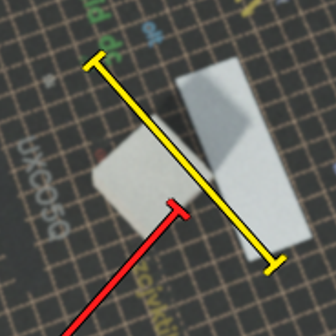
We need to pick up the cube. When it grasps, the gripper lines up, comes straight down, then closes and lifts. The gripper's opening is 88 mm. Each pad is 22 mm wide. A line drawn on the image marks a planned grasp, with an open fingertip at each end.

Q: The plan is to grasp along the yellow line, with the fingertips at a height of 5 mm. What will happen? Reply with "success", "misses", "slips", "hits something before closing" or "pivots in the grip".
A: success
